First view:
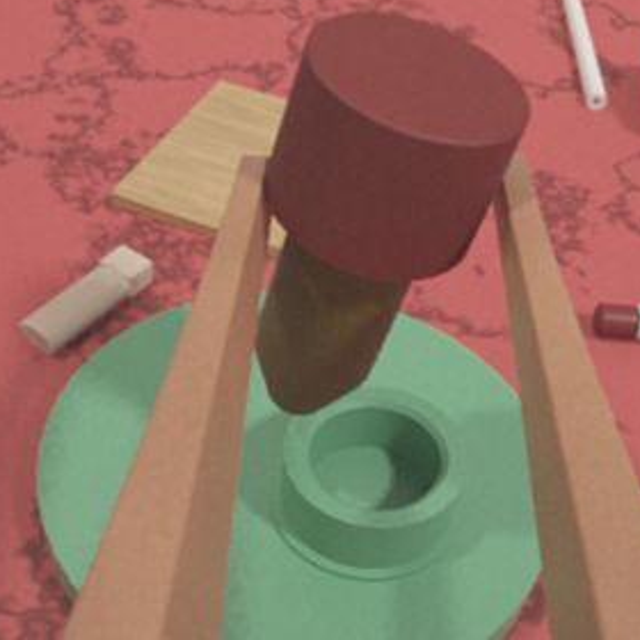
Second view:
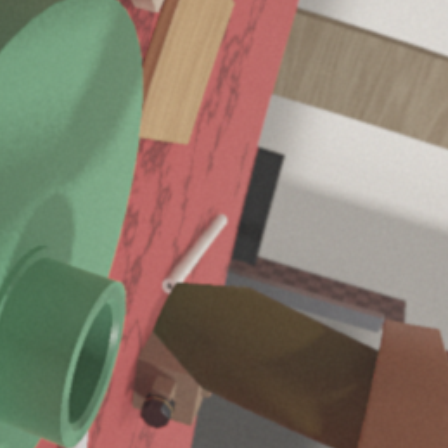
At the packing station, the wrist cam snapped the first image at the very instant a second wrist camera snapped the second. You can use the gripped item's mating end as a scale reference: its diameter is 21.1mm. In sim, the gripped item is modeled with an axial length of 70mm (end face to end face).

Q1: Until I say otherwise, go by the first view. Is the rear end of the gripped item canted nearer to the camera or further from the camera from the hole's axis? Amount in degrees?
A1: 0.4° further

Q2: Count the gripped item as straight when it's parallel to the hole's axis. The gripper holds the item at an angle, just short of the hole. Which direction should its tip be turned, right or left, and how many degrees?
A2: Right, 10.7 degrees

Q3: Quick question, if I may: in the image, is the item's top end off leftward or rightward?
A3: It is off 10.7° rightward.

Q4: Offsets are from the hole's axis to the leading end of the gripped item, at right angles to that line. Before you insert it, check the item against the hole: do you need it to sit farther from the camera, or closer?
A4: Closer

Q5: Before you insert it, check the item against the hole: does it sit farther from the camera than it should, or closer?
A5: Farther
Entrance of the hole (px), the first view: [376, 452]
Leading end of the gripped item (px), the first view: [295, 393]
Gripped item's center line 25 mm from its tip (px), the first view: [332, 300]
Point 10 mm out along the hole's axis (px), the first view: [381, 420]
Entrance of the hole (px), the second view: [94, 365]
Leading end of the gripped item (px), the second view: [164, 306]
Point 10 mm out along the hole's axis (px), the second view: [141, 381]
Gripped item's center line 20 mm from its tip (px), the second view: [260, 354]
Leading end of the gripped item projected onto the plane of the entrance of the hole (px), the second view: [110, 288]
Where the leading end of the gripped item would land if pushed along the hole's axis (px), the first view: [293, 430]

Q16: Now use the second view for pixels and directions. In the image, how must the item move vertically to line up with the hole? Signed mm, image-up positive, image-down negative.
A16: -15 mm
